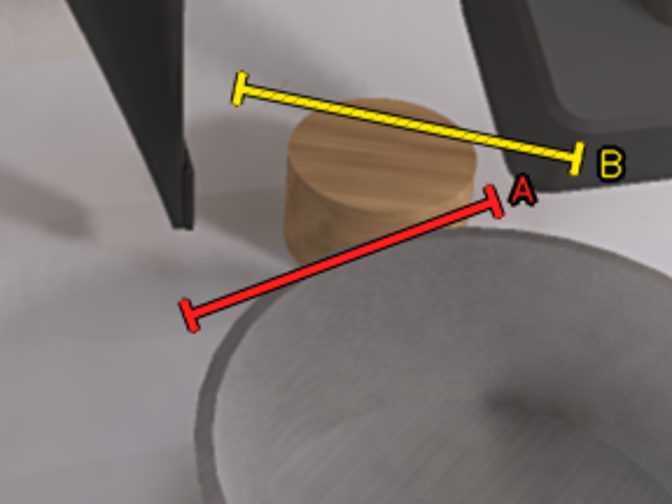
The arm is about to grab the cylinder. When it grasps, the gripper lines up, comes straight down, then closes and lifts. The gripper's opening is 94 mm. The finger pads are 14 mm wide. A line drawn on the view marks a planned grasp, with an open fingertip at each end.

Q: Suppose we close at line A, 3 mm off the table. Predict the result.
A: It's held firmly, and lifts cleanly.
